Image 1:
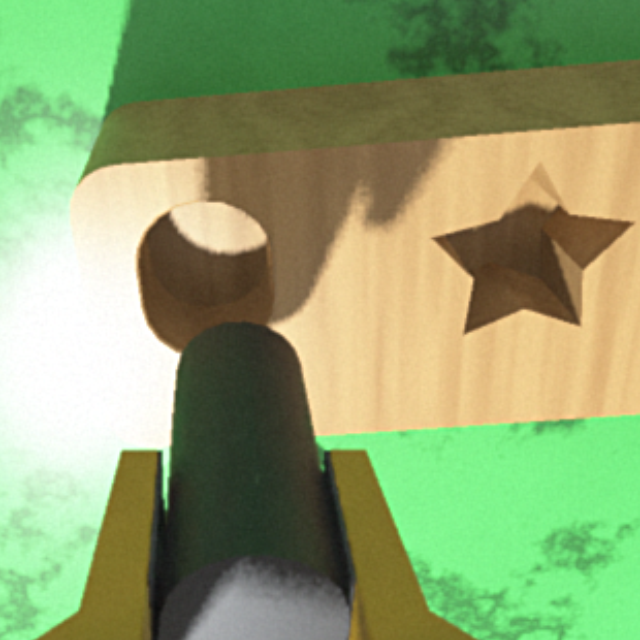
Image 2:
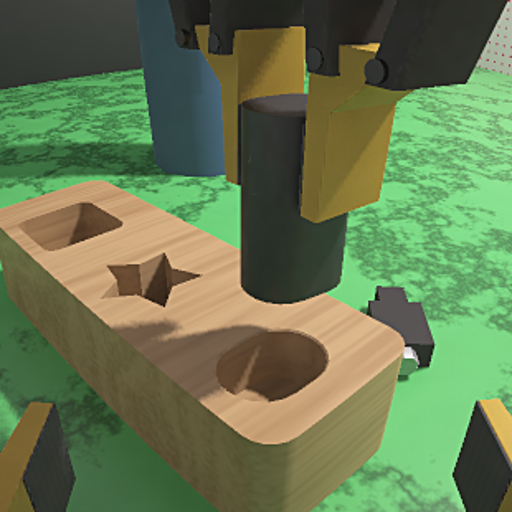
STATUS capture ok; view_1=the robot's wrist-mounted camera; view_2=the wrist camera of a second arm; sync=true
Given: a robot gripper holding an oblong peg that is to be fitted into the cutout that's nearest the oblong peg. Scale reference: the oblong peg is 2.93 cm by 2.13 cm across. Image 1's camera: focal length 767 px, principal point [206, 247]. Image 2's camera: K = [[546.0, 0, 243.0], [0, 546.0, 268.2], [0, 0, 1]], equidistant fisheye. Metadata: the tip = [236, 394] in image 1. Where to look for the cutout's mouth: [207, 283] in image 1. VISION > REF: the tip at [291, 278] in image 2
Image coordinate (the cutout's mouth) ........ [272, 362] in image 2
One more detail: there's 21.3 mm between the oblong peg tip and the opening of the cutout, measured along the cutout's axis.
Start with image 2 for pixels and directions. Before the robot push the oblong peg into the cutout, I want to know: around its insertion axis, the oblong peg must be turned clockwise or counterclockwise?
Counterclockwise
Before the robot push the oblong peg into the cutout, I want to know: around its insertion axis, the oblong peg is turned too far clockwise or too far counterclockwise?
Too far clockwise
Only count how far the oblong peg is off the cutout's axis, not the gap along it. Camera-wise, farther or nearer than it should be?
Farther
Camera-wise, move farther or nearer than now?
Nearer
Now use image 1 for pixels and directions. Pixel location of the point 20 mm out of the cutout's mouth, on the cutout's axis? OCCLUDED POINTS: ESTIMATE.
[207, 340]
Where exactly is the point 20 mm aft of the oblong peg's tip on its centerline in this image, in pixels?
[240, 476]
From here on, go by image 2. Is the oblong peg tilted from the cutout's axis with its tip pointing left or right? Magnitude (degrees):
0 degrees
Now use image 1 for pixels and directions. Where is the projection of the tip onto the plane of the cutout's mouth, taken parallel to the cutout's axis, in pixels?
[232, 329]
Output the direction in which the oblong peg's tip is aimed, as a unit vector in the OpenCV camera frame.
[0.00, -0.43, 0.90]
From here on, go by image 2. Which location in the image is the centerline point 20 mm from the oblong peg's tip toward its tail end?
[295, 211]
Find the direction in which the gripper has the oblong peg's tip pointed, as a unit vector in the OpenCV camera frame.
[-0.01, 0.86, 0.50]
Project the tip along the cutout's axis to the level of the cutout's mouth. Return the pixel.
[287, 340]
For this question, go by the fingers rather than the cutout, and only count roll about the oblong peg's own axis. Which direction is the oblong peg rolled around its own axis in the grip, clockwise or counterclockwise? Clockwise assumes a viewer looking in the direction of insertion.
clockwise
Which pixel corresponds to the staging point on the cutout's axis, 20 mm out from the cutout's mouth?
[275, 302]
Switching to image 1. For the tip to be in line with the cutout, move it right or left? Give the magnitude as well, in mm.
4.6 mm left
